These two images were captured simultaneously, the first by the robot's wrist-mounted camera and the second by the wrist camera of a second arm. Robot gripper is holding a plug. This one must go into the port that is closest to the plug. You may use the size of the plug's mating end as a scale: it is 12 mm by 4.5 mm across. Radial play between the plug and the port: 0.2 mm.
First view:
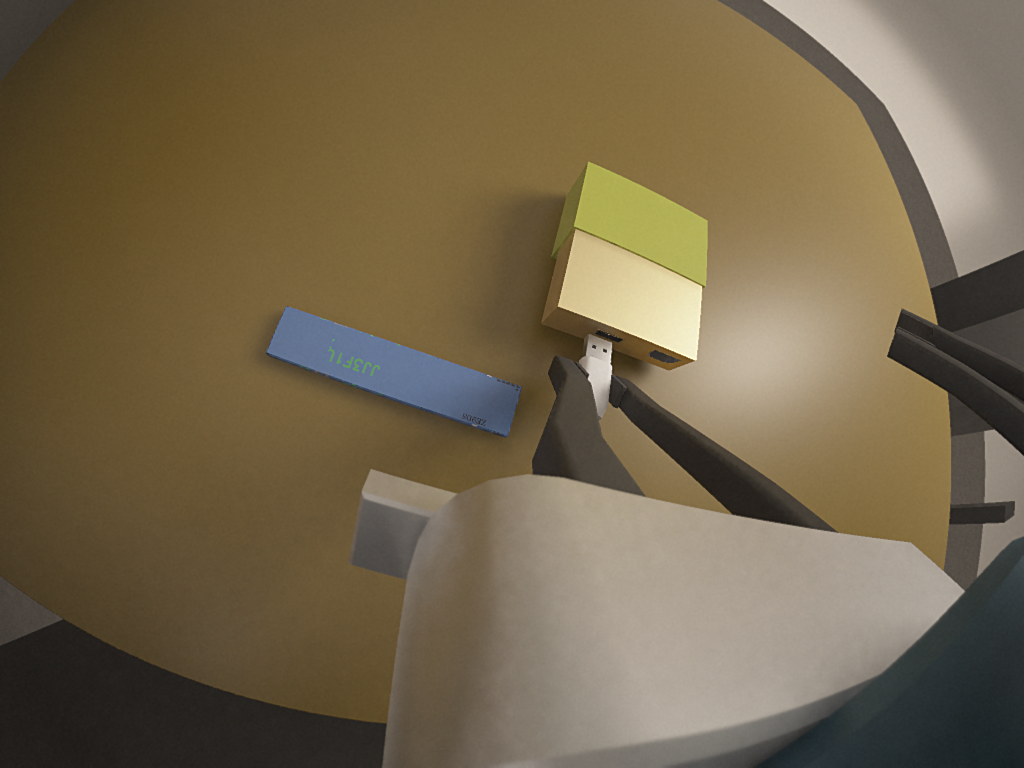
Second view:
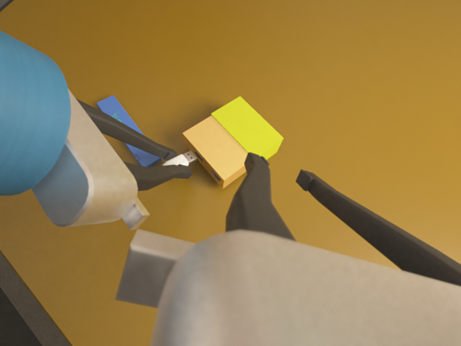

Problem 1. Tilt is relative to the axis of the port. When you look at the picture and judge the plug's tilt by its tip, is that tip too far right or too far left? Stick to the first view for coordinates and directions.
The tip is too far left.
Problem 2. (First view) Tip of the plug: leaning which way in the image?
Left
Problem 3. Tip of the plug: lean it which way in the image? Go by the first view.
Right
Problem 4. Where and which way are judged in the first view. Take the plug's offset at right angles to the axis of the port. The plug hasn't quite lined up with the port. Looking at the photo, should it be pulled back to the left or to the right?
It should be pulled back to the right.
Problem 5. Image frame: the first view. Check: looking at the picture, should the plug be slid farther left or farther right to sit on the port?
Farther right
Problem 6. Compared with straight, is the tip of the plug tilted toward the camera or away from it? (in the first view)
The tip is tilted 11° away from the camera.
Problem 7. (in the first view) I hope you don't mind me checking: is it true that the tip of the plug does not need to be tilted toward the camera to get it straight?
No
